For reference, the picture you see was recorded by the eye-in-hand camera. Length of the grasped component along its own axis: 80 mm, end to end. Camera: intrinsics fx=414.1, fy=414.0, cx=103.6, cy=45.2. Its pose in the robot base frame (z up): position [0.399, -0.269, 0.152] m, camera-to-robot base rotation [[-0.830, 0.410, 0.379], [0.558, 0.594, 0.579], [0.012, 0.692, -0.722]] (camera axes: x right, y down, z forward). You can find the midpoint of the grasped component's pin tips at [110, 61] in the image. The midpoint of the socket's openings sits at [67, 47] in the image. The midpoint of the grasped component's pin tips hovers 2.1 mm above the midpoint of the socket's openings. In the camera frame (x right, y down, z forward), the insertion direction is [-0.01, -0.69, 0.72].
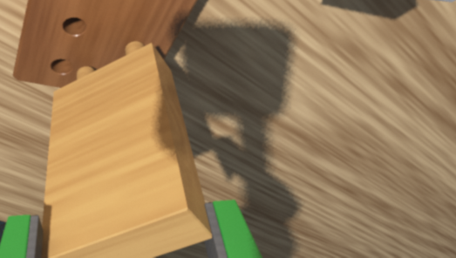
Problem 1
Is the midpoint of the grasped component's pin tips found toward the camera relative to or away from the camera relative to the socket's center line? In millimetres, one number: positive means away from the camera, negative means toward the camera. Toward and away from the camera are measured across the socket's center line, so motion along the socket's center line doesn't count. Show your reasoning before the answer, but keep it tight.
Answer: Tip at [110, 61], socket at [67, 47]
Gap along the axis ≈ 2.1 mm
Pushed straight in, it lands at [110, 57]
Its miss has a component of 8.7 px away from the camera
Scale that way ≈ 1.7 px/mm
Offset = 8.7 / 1.7 = 5.1 mm
So: 5.1

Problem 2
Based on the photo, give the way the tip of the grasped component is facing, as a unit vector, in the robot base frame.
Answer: [0.09, 0.09, -0.99]

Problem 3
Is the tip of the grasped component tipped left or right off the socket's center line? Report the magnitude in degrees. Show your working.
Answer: Tip at [110, 61]
50 mm back along its center line: [117, 158]
If it were straight, that would be at [113, 169]
The difference has a component of 3.1 px right
At about 3.05 px/mm, that's 3.1 / 3.05 = 1.0 mm
Its rear end leans asin(1.0 / 50) = 1° that way, so its tip points left
So: left, 1°

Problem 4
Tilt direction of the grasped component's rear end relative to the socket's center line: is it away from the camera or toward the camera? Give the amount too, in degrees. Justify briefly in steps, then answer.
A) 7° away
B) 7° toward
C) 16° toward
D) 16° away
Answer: If it were straight, the grasped component would be seen about 46° from end-on
It's seen about 39° from end-on
Its rear end leans 46 - 39 = 7° toward the camera, so its tip points away from the camera
So: B

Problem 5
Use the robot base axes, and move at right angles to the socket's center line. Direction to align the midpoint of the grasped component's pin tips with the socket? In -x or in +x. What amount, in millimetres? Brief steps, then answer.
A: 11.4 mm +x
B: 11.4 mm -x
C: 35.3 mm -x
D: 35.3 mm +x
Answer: Move right ≈ -17.8 mm, along [-0.81, 0.59, 0.00]
Move away from the camera ≈ -5.1 mm, along [0.59, 0.81, 0.00]
x: -17.8 × -0.81 + -5.1 × 0.59 = 11.4 mm
So: A

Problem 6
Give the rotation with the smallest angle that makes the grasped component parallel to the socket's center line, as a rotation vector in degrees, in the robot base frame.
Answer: [-5, 5, 0]

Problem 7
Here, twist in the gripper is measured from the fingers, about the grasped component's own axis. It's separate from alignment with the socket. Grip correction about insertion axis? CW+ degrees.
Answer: +28°

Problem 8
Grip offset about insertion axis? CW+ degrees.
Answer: -28°

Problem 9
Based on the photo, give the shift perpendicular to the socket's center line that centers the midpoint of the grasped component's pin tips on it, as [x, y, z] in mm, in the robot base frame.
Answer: [11.3, -14.6, 0.0]

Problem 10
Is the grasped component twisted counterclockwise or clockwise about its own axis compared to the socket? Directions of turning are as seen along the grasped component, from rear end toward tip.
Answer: clockwise

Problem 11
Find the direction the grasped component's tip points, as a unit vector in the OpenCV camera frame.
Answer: [-0.04, -0.60, 0.80]

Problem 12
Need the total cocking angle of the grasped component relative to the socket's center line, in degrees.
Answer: 7°
